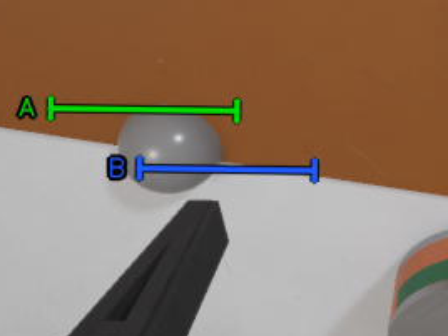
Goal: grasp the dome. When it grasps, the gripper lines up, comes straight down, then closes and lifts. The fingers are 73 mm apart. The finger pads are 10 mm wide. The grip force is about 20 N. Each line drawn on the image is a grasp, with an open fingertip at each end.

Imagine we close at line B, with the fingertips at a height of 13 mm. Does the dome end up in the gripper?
No
